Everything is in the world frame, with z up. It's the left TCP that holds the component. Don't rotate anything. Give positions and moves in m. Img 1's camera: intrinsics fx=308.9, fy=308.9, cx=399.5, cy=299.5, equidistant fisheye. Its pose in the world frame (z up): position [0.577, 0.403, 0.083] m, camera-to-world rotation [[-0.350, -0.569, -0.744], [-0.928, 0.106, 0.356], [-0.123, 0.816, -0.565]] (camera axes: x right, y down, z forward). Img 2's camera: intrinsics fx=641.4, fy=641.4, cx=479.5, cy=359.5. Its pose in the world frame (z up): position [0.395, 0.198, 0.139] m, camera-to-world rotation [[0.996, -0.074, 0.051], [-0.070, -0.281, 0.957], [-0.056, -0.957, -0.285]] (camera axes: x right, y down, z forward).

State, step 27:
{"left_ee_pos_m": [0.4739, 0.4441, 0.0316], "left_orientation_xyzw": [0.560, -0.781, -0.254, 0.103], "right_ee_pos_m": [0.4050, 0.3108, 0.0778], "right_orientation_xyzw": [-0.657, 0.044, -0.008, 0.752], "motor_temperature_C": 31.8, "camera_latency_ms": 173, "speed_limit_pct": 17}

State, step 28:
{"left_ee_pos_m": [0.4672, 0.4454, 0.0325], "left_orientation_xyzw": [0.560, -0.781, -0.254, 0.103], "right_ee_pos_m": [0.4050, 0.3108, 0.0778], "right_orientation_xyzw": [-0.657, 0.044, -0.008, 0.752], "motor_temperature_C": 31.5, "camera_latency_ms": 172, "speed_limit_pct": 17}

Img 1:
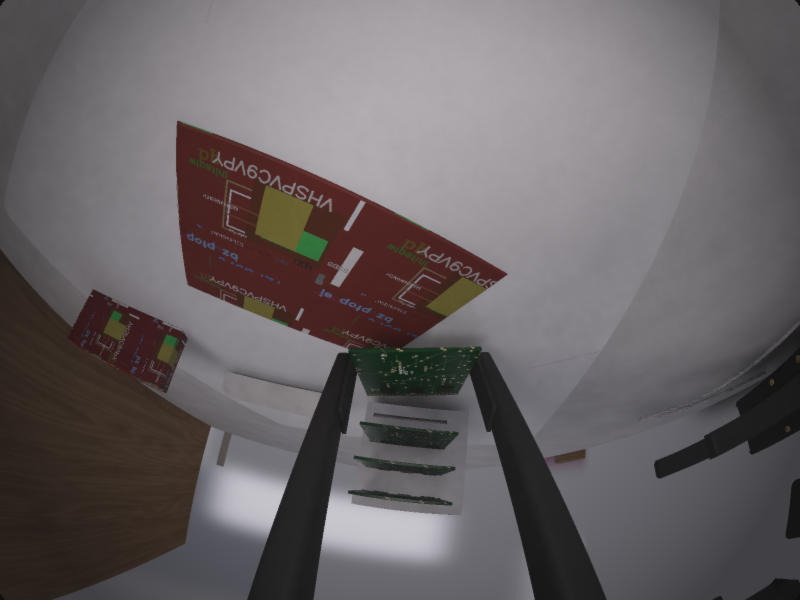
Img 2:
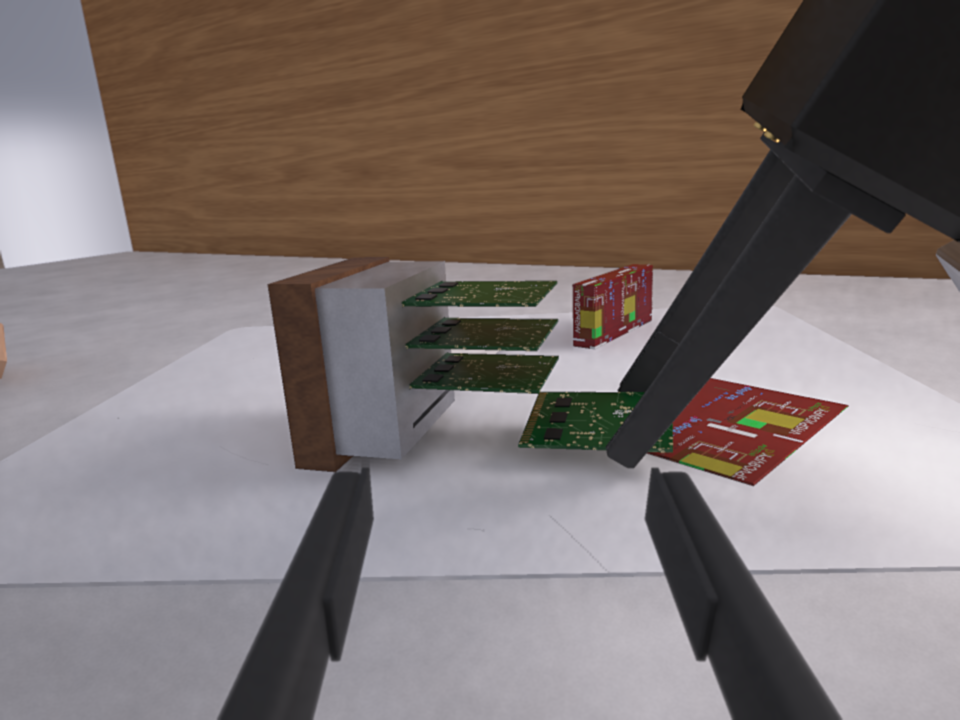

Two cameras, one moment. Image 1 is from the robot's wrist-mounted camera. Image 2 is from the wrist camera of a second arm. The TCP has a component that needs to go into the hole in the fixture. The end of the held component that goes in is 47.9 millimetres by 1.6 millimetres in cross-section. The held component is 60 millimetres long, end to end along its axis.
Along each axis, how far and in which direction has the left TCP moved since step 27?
[-0.0067, 0.0013, 0.0009]

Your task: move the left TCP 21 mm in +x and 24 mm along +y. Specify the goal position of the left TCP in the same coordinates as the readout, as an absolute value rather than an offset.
[0.4882, 0.4694, 0.0325]

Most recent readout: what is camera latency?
172 ms
